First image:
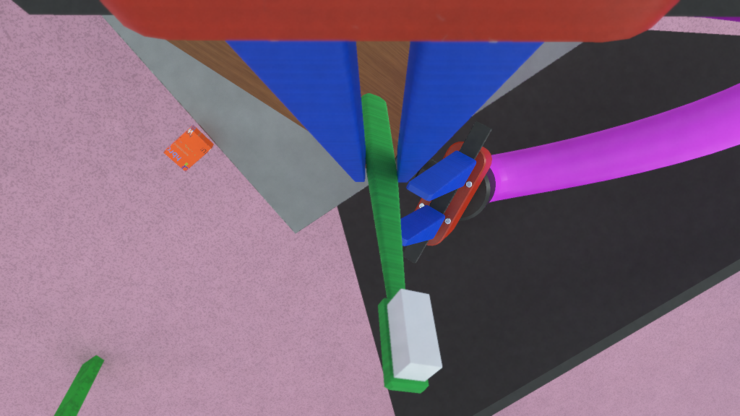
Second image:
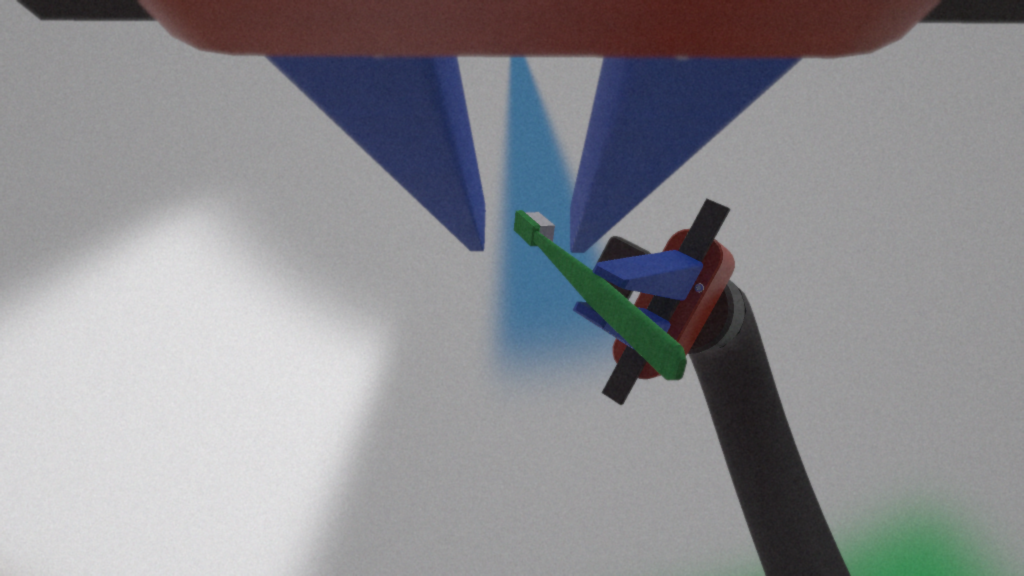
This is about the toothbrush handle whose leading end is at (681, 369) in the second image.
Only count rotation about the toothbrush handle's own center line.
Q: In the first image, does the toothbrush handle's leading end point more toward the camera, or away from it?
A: away
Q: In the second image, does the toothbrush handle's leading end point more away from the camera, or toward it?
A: toward
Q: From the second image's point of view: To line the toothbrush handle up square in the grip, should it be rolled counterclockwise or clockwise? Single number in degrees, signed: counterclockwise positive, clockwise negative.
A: -23.9
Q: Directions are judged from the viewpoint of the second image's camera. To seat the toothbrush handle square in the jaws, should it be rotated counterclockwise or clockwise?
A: clockwise
